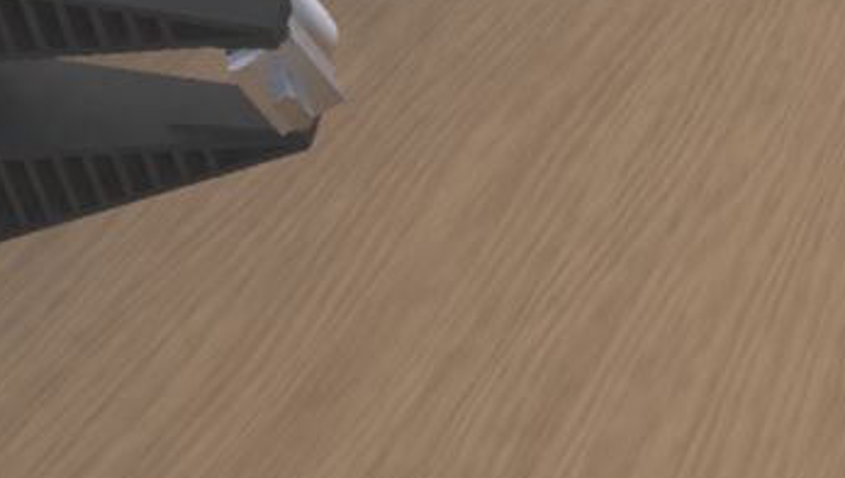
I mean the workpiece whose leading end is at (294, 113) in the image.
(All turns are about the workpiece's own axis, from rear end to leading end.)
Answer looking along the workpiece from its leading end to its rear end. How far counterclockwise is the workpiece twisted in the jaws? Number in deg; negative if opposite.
18
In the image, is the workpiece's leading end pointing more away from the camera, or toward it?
toward
